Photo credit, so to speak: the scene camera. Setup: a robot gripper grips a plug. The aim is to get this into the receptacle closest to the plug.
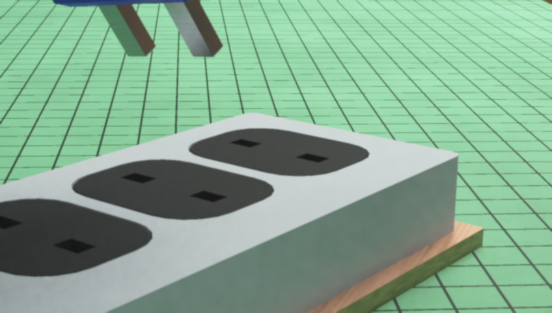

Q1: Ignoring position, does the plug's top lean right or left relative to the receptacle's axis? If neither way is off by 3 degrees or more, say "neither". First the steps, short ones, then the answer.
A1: Lower end at [175, 52]
10 mm back along its center line: [154, 17]
If it were straight, that would be at [174, 9]
The difference has a component of 19.8 px left
At about 4.49 px/mm, that's 19.8 / 4.49 = 4.4 mm
Its top leans asin(4.4 / 10) = 26° that way, so its lower end points right
Answer: left
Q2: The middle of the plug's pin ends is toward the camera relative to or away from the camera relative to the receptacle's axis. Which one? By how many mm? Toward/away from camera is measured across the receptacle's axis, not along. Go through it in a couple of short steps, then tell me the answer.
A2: Lower end at [175, 52], receptacle at [172, 187]
Gap along the axis ≈ 31.1 mm
Pushed straight in, it lands at [176, 183]
Its miss has a component of 3.3 px away from the camera
Scale that way ≈ 1.29 px/mm
Offset = 3.3 / 1.29 = 2.6 mm
Answer: away, 2.6 mm
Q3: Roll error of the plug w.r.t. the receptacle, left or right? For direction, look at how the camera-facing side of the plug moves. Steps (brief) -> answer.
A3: Across its lower end, its midline runs from [169, 58] to [180, 47]
Matched to the receptacle, that would run from [170, 58] to [179, 47]
So it's rolled about 2° left
Answer: left
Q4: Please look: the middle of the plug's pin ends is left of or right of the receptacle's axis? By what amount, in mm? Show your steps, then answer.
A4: Lower end at [175, 52], receptacle at [172, 187]
Gap along the axis ≈ 31.1 mm
Pushed straight in, it lands at [176, 183]
Its miss has a component of 4.3 px right
Scale that way ≈ 4.29 px/mm
Offset = 4.3 / 4.29 = 1.0 mm
Answer: right, 1.0 mm
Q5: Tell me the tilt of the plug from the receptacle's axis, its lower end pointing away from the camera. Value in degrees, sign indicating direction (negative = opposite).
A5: +17
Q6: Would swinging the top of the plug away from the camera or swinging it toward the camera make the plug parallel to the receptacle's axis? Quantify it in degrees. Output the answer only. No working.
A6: away, 17 degrees
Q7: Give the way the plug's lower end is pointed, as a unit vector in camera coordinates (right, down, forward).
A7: [0.40, 0.75, 0.53]
